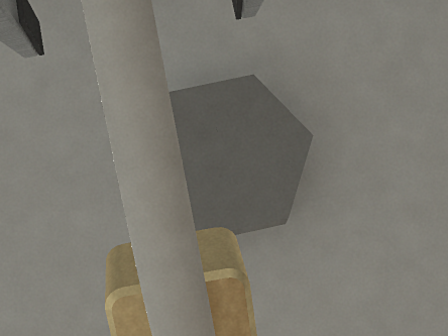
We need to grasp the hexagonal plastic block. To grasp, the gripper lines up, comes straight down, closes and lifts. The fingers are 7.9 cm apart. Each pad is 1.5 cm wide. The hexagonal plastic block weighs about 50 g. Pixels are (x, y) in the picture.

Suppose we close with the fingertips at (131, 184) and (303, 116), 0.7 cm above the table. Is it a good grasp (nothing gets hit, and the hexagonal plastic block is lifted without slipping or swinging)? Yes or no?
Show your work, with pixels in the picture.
Way in: clear.
The fingers overlap it by 0.9 cm from their tips.
Width at the pads: 6.9 cm
Once gripped, the pads press on it about 10° from head-on.
Weight: about 50 g
Center of mass: (227, 158), 0.5 cm horizontally from the middle of where it's gripped
The pads can hold that.
Answer: Yes
